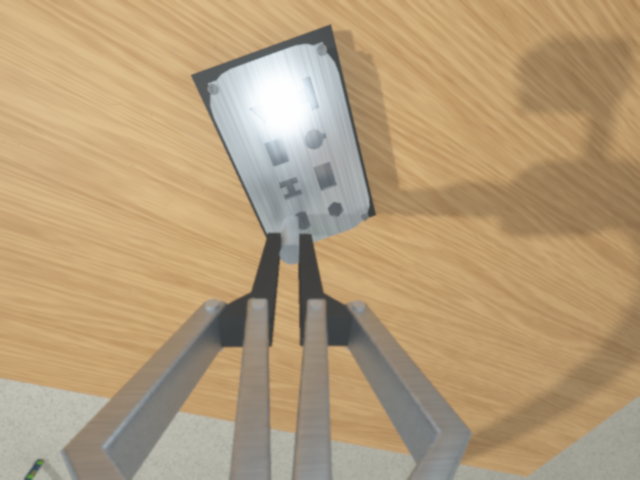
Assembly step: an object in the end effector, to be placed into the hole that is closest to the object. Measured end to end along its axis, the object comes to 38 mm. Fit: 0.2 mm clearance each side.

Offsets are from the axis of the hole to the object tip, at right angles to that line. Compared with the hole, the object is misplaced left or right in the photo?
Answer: Left
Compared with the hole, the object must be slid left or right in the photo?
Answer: Right
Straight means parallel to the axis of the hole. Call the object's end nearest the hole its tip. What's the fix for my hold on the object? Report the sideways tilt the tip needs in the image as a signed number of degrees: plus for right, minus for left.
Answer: -3°
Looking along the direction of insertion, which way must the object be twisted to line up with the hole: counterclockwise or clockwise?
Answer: counterclockwise
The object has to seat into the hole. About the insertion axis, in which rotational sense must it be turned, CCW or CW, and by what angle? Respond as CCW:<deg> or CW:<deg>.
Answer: CCW:22
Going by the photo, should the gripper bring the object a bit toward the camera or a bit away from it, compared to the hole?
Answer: A bit toward the camera, 1 mm.
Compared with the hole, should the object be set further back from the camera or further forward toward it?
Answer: Further forward
